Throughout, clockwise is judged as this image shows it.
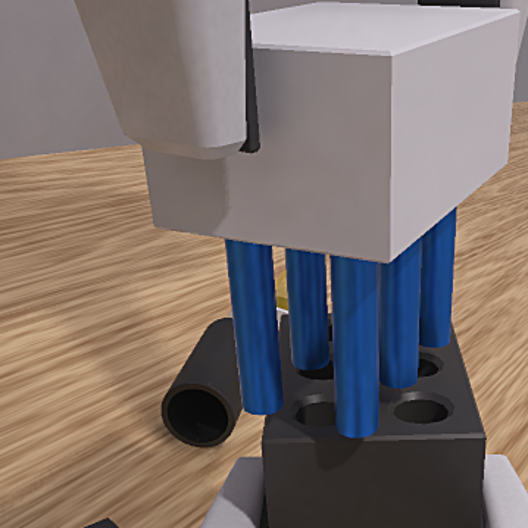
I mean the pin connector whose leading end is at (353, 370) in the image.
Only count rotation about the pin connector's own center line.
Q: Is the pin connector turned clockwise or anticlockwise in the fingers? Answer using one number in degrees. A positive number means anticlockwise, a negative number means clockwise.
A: 12
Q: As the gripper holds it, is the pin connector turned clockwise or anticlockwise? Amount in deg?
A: 12 degrees anticlockwise
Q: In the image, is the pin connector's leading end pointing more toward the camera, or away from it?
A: away
